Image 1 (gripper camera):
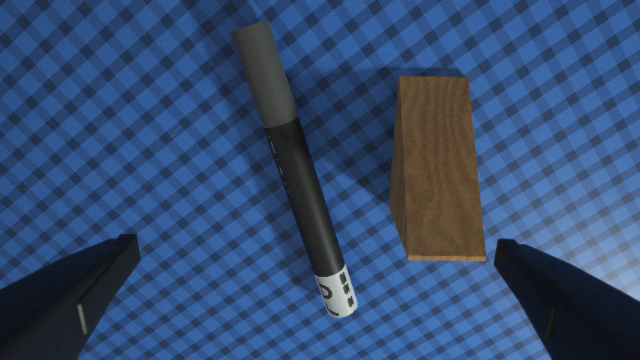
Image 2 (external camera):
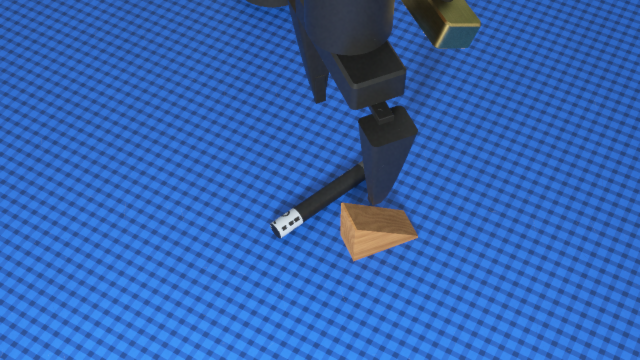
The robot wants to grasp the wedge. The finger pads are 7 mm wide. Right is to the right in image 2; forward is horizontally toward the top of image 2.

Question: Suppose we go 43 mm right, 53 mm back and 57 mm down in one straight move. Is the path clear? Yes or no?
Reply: Yes
